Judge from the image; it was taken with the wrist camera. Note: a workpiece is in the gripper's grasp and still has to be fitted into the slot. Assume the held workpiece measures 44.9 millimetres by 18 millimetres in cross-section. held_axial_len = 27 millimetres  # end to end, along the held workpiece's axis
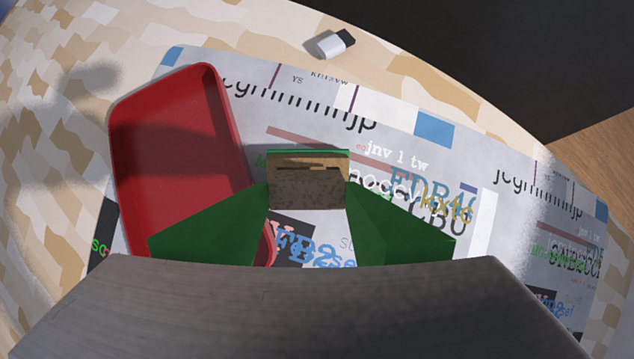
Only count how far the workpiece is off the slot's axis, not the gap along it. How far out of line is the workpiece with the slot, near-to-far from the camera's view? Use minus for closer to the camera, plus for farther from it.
-1.4 mm
